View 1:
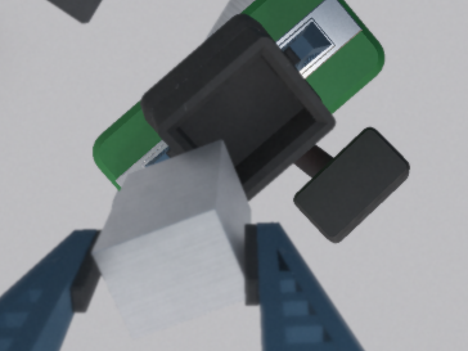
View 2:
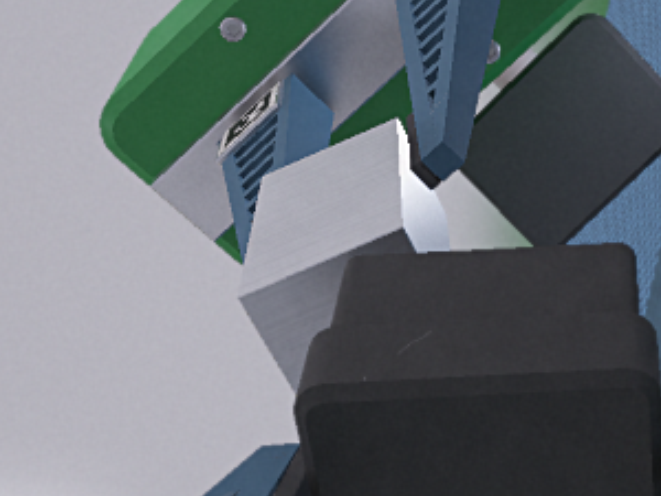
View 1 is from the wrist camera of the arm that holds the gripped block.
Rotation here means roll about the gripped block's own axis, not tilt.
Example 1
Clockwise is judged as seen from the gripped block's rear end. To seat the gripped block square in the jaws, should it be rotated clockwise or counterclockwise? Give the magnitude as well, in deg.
clockwise, 19 deg
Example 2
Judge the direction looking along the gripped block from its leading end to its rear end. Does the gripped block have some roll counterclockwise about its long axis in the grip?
no
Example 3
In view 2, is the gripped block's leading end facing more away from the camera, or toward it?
toward
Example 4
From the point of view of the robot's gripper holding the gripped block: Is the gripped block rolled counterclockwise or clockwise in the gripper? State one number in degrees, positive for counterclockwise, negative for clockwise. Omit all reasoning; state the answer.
19
